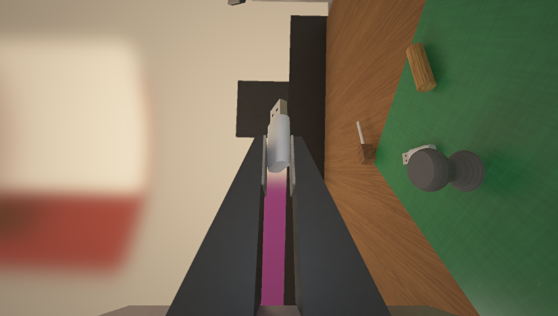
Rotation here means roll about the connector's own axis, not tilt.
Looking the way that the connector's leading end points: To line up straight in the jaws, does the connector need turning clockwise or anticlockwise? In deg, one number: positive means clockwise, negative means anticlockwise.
-28
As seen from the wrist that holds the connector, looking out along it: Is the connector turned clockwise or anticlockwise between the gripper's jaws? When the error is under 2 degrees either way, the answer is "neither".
Clockwise
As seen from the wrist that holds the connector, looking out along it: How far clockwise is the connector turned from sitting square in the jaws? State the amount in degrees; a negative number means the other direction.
28
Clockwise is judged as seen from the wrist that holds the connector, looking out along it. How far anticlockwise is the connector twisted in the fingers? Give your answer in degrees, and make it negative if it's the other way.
-28
